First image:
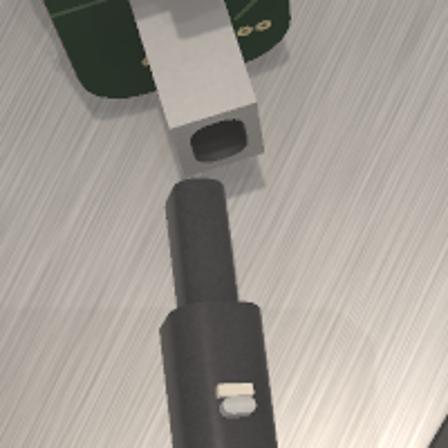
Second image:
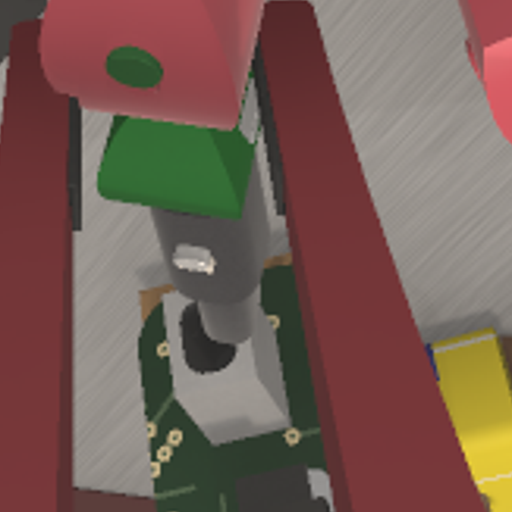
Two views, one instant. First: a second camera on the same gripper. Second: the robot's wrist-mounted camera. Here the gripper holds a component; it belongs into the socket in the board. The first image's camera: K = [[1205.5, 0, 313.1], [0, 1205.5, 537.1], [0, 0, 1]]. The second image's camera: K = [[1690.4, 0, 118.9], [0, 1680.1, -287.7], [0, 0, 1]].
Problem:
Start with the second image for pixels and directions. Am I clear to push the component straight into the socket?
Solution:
Not yet. Tilt the component's rear end 10.1 degrees left, pivoting on its leading end. Twist it 20.1 degrees counterclockwise, as seen from its rear end. Move the component 4.4 mm left. Then push it straight in.

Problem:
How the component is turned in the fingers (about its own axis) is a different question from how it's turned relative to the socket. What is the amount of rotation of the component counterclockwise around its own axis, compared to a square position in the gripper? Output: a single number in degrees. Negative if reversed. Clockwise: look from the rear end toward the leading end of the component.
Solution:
-17.1
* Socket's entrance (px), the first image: (219, 141)
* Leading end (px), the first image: (194, 194)
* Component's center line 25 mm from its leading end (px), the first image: (220, 416)
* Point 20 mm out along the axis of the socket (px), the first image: (272, 309)
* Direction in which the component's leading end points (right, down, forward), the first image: [-0.13, -0.98, 0.13]
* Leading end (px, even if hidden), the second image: (232, 308)
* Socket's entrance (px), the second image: (208, 334)
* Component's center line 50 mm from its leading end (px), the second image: (176, 63)
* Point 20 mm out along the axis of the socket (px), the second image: (154, 258)
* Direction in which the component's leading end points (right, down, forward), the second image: [0.15, 0.69, 0.70]
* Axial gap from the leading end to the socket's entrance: 5.0 mm
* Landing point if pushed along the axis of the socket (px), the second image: (245, 327)
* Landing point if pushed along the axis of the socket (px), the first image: (181, 152)
